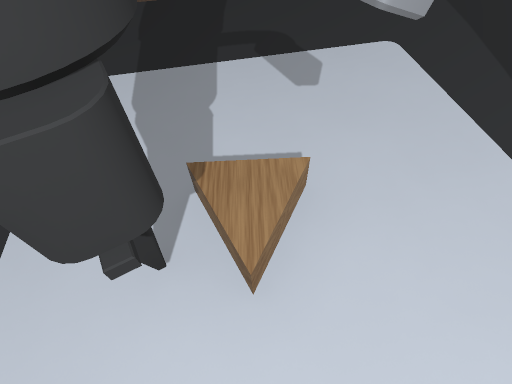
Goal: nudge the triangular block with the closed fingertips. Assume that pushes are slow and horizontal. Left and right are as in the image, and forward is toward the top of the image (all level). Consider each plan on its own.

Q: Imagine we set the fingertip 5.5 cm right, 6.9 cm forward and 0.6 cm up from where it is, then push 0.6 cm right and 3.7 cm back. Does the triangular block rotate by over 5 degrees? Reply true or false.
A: true

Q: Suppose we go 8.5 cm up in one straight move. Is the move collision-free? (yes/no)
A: yes

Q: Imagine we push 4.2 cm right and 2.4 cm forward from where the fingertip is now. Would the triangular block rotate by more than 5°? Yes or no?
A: No

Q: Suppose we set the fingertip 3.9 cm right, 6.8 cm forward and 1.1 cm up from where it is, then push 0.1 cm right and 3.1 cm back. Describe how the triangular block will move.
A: It slides, and turns counterclockwise by about 20° (seen from above).

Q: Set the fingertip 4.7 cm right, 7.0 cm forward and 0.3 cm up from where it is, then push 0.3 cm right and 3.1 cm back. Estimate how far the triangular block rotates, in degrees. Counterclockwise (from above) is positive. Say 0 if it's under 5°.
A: 0

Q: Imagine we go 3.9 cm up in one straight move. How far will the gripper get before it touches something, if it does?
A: All the way
